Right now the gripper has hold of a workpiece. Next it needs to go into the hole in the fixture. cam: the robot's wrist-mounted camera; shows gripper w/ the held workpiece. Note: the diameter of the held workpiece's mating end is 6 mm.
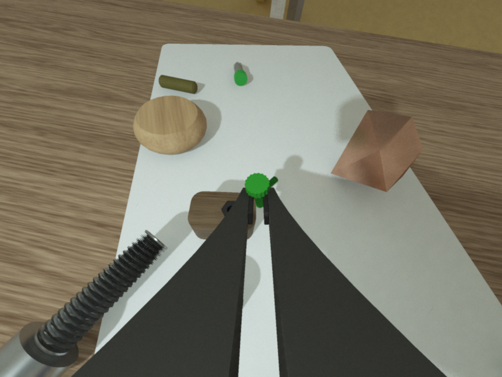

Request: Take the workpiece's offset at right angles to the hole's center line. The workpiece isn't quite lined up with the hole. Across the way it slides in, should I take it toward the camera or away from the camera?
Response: toward
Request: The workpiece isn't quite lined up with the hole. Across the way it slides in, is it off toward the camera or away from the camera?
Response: away
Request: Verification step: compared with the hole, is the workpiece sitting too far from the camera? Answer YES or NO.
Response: YES
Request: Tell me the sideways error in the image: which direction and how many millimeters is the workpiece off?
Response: Right, 19 mm
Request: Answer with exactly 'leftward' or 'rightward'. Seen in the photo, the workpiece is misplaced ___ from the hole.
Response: rightward
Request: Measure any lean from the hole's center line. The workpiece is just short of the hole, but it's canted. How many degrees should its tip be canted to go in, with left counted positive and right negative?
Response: +9.4°
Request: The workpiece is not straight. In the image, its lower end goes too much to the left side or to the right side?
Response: right
